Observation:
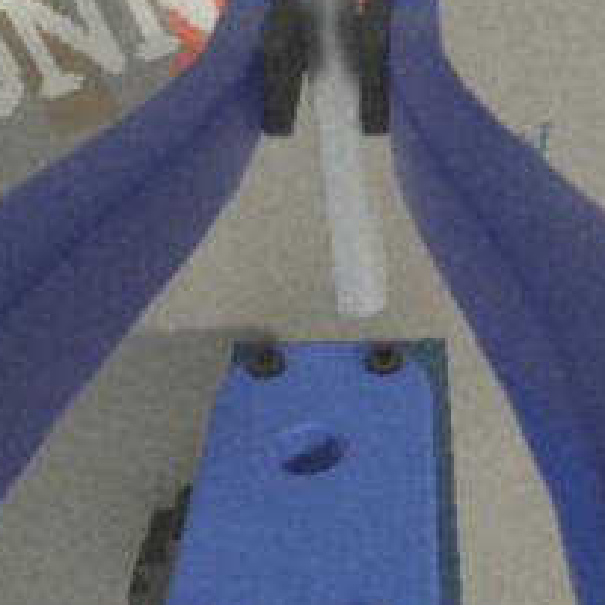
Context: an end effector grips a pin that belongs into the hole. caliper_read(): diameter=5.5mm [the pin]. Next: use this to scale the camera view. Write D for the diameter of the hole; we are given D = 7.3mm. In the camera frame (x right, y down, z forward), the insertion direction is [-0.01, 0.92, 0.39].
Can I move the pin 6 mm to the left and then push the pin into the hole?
No. Tilt the pin's tail end 3.6 deg to the right, pivoting on its tip. Then make that move, and guide it straight in.
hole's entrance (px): (307, 447)
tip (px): (360, 303)
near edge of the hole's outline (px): (308, 470)
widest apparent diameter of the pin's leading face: 55 px
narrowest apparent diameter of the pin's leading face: 29 px
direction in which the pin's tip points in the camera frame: [0.05, 0.92, 0.39]
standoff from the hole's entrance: 18 mm
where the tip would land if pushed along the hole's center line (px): (365, 445)
